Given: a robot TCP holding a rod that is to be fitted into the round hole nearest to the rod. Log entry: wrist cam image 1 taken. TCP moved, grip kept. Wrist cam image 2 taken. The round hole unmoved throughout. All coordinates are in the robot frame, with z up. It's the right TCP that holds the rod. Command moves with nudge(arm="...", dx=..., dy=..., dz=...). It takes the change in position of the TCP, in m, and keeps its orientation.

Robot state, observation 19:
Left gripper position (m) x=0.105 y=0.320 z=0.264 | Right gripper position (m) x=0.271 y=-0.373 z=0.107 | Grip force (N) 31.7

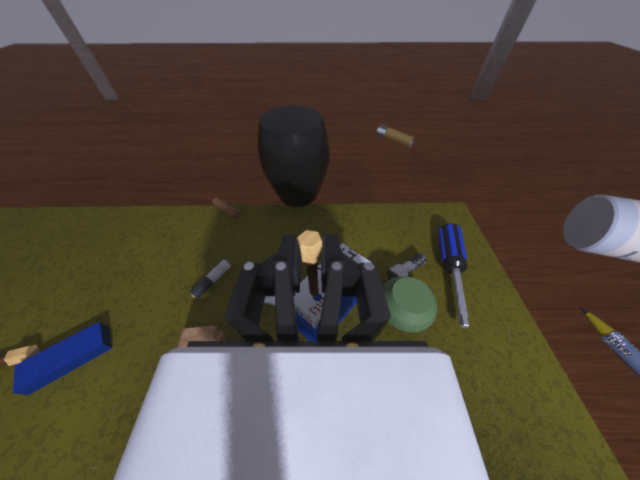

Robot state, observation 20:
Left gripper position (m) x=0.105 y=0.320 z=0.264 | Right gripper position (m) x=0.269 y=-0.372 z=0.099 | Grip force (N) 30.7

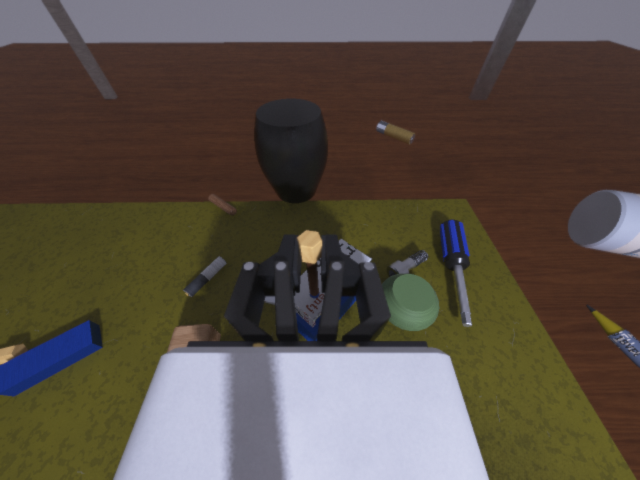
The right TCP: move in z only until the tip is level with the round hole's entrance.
nudge(arm="right", dx=0.000, dy=0.000, dz=-0.003)
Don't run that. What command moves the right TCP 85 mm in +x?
nudge(arm="right", dx=0.085, dy=0.000, dz=0.000)
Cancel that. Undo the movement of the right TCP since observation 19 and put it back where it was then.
nudge(arm="right", dx=0.002, dy=-0.001, dz=0.008)
